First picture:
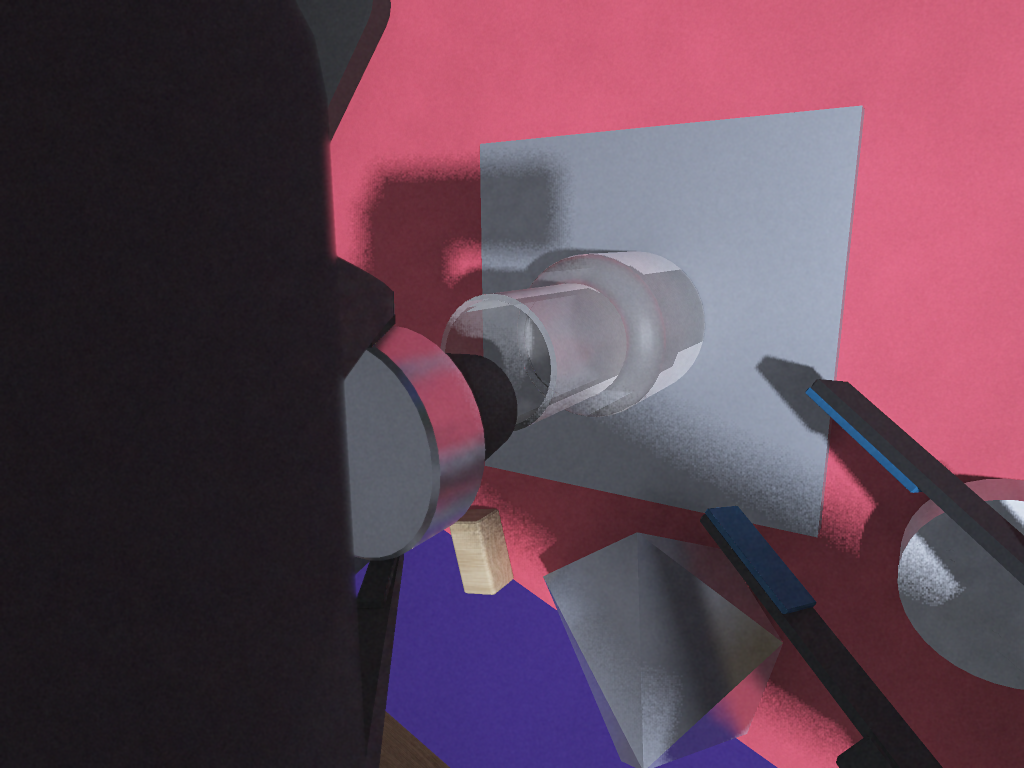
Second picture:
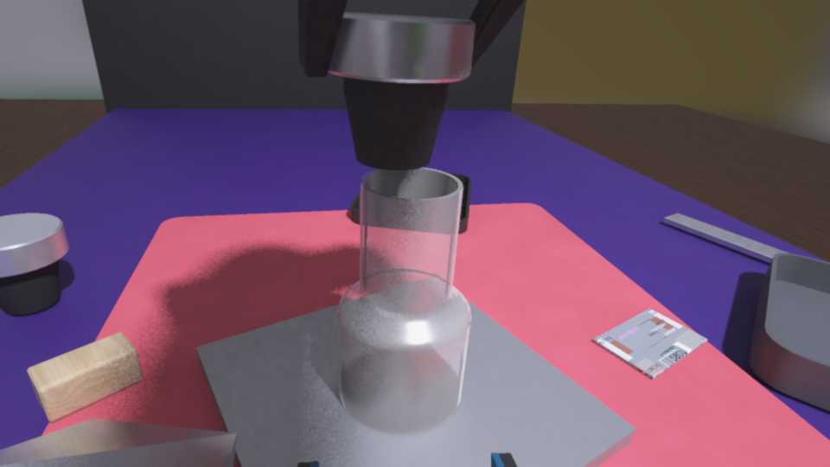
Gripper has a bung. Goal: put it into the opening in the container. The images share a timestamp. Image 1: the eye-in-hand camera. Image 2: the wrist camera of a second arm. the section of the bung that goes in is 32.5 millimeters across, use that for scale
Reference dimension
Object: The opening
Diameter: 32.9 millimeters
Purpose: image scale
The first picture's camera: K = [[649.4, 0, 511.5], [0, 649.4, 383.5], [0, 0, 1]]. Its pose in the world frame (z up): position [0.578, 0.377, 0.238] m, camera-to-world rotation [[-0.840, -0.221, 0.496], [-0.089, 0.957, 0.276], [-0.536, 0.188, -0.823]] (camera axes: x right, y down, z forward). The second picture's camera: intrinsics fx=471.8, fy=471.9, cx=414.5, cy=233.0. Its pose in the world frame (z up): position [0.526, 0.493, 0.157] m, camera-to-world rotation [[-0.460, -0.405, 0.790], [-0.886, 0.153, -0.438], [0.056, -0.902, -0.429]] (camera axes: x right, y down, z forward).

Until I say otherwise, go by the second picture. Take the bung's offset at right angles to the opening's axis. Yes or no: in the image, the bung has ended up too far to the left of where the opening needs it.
Yes

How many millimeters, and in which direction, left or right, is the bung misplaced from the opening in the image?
6.8 mm, left

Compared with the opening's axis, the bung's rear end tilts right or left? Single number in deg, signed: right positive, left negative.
0.0

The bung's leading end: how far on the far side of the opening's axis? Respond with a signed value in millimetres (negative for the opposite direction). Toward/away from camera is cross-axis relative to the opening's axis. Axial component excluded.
-4.8

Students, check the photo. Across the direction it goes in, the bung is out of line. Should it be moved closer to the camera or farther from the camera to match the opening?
Farther
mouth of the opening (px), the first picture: [495, 364]
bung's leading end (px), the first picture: [475, 403]
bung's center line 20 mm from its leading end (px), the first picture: [423, 422]
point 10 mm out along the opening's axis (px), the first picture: [472, 370]
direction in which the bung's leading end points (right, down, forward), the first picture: [0.54, -0.19, 0.82]
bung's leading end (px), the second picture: [393, 159]
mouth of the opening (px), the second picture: [411, 181]
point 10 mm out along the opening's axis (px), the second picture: [413, 154]
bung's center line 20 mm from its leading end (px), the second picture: [395, 97]
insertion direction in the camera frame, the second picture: [-0.06, 0.90, 0.43]
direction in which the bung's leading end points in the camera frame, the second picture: [-0.06, 0.90, 0.43]
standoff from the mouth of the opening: 9.4 mm
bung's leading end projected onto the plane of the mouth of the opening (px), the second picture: [392, 185]
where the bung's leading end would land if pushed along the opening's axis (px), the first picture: [496, 395]
